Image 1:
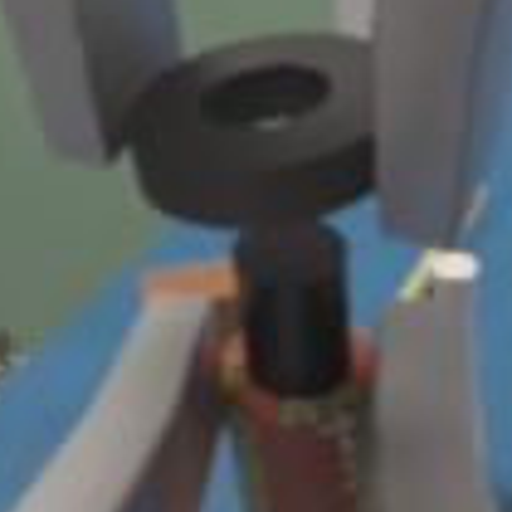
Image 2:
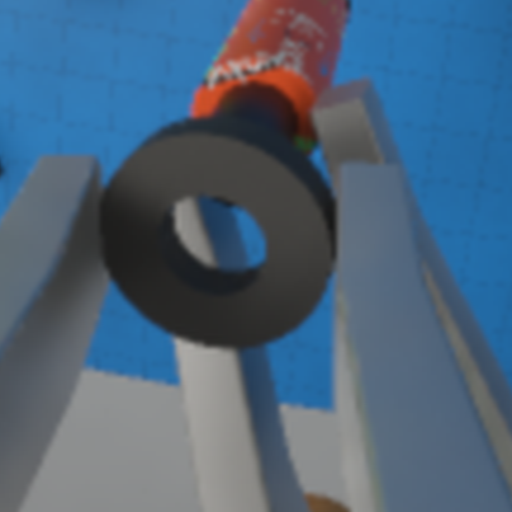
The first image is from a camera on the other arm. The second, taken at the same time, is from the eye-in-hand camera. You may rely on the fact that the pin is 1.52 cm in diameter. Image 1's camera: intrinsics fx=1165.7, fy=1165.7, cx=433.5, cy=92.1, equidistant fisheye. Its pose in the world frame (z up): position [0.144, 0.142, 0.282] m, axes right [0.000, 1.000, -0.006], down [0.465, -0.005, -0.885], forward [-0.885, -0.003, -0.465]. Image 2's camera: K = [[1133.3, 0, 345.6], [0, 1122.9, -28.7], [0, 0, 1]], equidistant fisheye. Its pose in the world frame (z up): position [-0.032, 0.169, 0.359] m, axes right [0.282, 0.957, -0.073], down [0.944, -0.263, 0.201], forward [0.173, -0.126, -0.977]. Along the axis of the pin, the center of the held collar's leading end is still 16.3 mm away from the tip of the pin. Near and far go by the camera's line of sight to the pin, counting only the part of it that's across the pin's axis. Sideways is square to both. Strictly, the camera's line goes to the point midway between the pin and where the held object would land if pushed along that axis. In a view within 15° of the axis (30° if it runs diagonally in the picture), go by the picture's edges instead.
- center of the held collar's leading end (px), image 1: [276, 151]
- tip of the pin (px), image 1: [288, 249]
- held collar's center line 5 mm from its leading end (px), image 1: [269, 115]
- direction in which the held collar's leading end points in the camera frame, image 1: [0.10, 0.88, 0.46]
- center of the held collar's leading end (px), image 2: [225, 223]
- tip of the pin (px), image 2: [238, 165]
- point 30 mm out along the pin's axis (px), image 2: [205, 250]
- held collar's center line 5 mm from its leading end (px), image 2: [216, 238]
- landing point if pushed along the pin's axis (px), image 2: [242, 179]
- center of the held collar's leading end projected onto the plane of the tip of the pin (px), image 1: [285, 260]
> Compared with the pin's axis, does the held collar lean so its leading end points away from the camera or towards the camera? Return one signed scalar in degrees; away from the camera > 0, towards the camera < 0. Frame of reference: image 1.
-2
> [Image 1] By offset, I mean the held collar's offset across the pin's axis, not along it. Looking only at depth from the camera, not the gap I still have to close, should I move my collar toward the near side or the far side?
Toward the far side.
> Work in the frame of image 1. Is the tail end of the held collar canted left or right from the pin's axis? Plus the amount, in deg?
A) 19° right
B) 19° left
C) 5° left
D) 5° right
C
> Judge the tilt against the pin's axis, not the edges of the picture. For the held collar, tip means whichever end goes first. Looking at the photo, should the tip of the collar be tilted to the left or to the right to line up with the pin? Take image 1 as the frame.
To the left.
